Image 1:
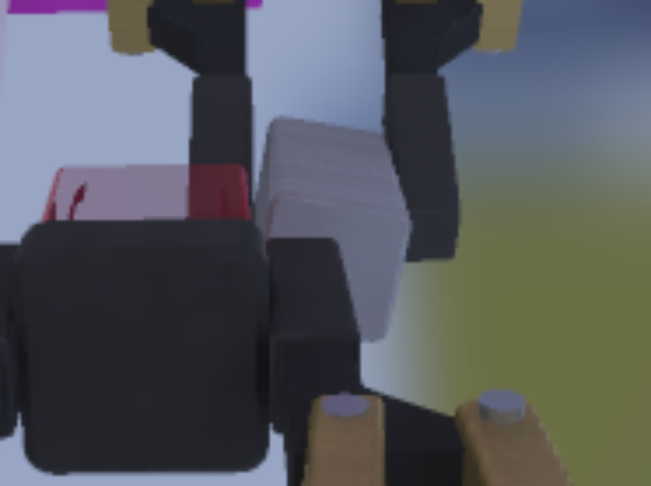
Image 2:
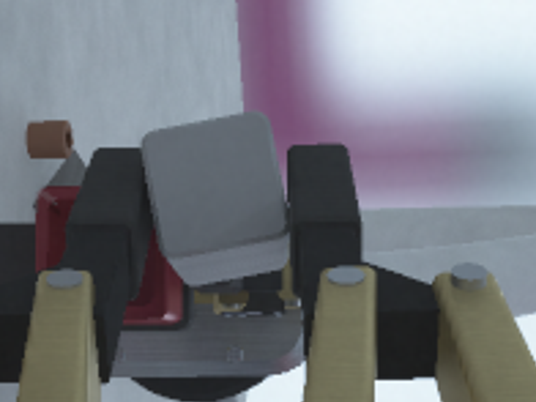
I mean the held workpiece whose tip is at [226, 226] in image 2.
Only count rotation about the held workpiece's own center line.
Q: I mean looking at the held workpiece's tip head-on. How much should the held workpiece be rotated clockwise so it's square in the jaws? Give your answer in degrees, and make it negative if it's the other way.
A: -10
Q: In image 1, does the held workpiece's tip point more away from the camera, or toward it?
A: Toward
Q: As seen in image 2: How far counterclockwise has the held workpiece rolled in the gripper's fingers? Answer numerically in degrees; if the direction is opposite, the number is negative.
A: 10
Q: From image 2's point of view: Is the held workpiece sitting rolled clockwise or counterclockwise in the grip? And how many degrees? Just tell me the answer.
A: Counterclockwise, 10°
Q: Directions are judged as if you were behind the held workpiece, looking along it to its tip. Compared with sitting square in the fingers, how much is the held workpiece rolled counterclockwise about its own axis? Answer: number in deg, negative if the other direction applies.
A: 10
